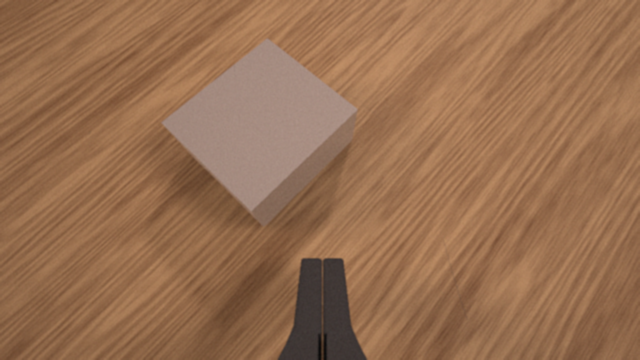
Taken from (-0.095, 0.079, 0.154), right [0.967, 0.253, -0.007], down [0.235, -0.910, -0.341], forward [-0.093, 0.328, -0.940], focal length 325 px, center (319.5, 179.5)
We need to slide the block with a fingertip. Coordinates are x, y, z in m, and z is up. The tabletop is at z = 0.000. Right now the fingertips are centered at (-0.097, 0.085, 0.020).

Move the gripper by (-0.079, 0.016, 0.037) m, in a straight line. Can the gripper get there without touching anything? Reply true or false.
true
